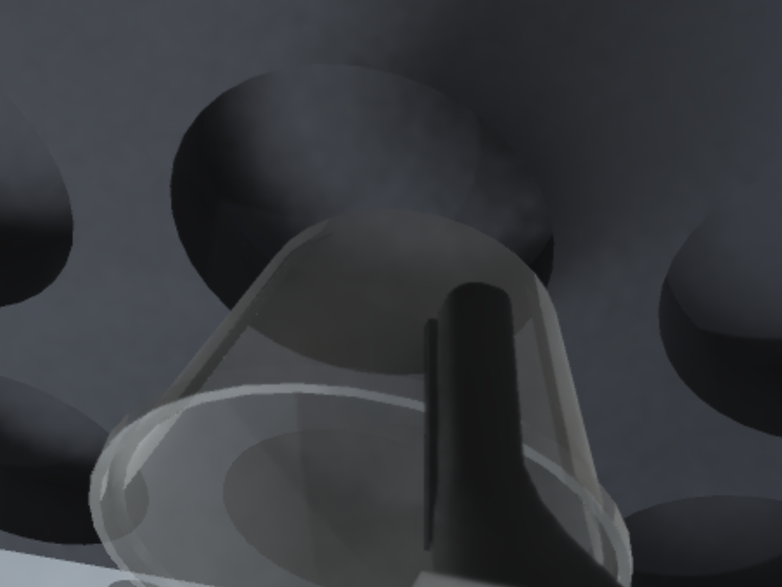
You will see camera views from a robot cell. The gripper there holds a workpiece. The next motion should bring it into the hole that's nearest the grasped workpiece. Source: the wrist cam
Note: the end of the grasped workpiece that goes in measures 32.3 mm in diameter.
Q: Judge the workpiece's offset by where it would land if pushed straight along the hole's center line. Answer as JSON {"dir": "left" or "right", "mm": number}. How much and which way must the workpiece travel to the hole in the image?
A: {"dir": "left", "mm": 7.9}
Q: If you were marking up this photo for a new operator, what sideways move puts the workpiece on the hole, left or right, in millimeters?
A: Left, 7.9 mm
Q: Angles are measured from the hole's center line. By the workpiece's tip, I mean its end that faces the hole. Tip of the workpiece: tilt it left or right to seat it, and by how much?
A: Right by 1.8°
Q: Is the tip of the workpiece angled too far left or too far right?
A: Too far left
